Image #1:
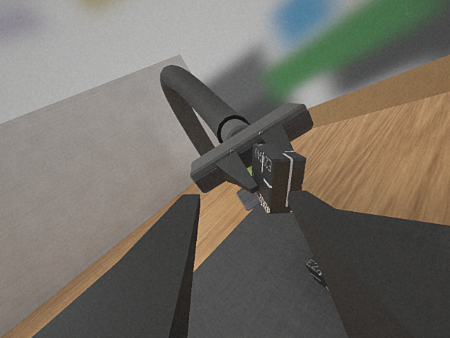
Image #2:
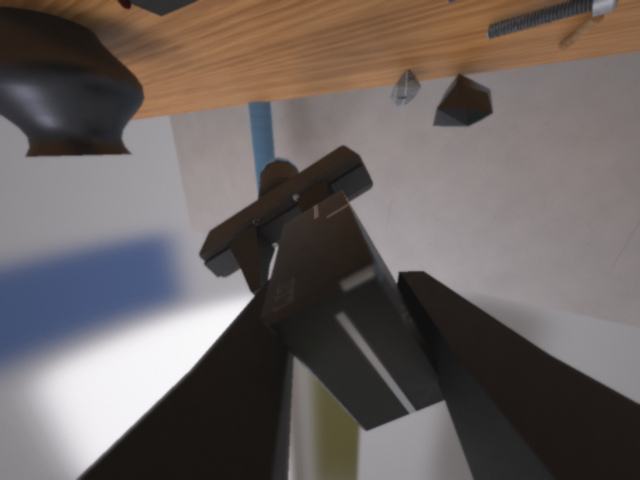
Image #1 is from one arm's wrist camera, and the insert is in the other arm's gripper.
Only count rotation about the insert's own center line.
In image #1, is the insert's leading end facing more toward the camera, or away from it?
Toward
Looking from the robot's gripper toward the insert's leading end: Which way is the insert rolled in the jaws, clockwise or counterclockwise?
Counterclockwise
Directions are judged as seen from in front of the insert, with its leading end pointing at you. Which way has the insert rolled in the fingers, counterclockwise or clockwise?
Clockwise
